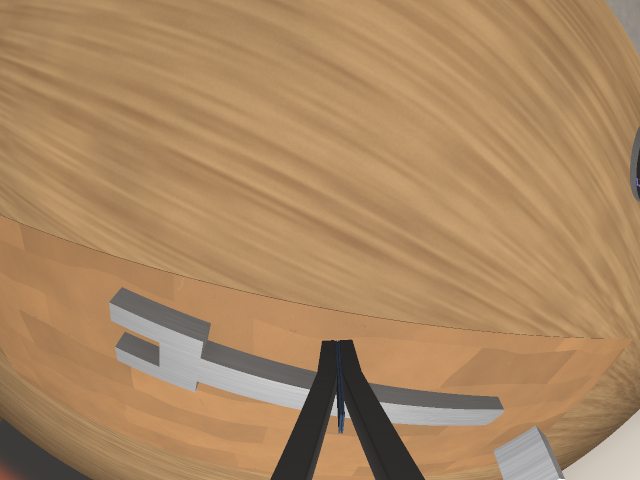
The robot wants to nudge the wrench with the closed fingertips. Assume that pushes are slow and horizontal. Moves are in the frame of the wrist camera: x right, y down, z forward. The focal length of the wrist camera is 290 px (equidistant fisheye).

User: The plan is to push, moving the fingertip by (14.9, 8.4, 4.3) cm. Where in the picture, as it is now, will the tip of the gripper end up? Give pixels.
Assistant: (519, 409)

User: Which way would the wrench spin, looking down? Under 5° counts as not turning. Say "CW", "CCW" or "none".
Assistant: none

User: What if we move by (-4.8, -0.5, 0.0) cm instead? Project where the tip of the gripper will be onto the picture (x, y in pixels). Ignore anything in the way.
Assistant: (228, 337)
